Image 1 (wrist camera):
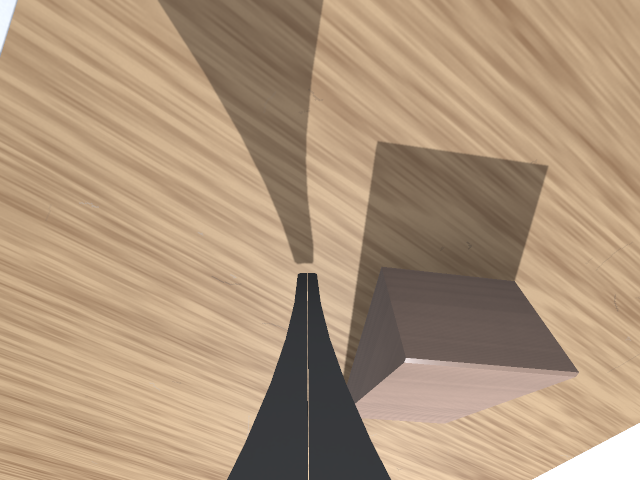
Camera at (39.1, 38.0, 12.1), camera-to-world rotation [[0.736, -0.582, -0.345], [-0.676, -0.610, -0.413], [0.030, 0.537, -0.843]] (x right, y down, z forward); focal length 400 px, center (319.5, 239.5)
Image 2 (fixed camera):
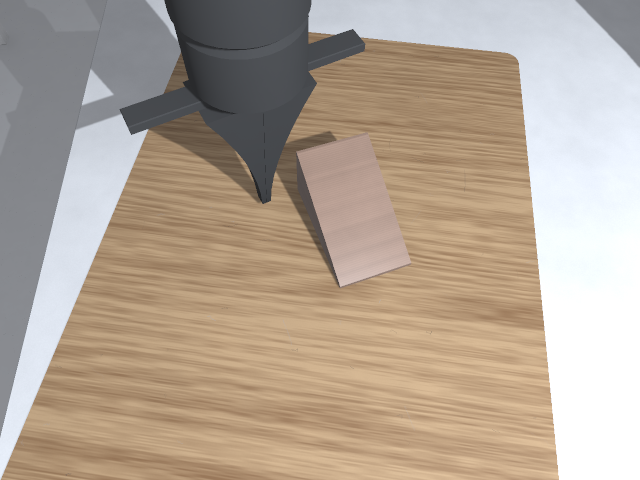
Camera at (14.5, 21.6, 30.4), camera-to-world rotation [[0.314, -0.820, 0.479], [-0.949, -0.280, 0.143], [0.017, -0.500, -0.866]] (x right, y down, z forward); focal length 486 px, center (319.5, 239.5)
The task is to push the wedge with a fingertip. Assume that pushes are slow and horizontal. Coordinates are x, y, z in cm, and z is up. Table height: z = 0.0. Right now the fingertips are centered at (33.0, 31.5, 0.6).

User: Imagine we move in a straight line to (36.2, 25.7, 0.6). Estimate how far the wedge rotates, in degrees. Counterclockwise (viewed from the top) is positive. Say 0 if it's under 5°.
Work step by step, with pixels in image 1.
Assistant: The push goes from (307, 279) to (467, 317).
In image 1, it goes mostly right.
The center of mass is at (434, 360). Projected to the push's height, it's at (428, 343).
The push's line passes above the center of mass.
Pushing right, above the center of mass, turns it clockwise.
Answer: -32
